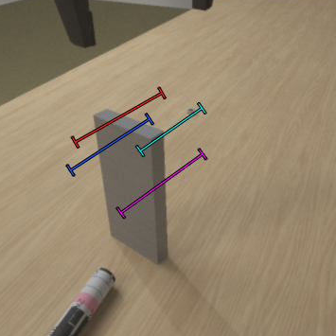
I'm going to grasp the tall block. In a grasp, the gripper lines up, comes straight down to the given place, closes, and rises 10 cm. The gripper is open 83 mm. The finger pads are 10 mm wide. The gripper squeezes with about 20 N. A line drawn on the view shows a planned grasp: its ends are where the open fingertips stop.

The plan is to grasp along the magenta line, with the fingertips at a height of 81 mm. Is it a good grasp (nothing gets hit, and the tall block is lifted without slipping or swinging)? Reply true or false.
true
